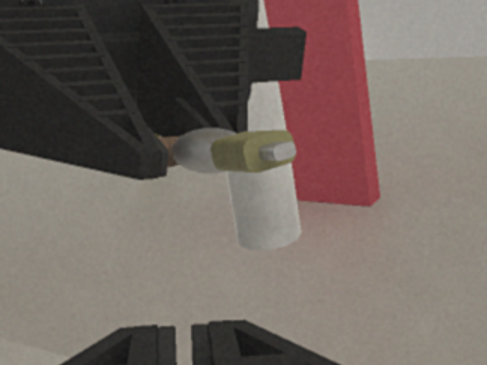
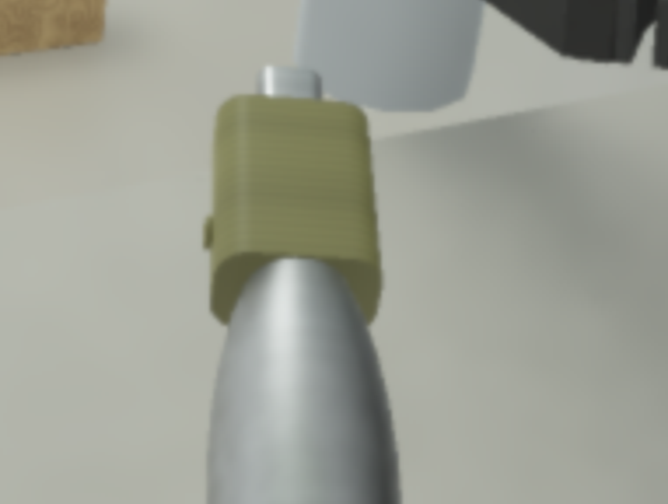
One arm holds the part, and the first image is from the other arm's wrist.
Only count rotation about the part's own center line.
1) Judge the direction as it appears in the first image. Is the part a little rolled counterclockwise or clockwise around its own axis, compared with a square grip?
counterclockwise
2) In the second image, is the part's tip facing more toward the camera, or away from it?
away
